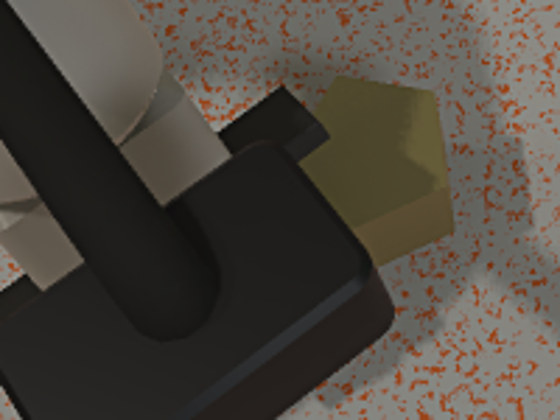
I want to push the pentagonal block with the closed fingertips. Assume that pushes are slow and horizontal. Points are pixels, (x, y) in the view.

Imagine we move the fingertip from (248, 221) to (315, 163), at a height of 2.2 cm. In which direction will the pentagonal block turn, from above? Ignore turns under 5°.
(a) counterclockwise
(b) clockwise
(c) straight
b
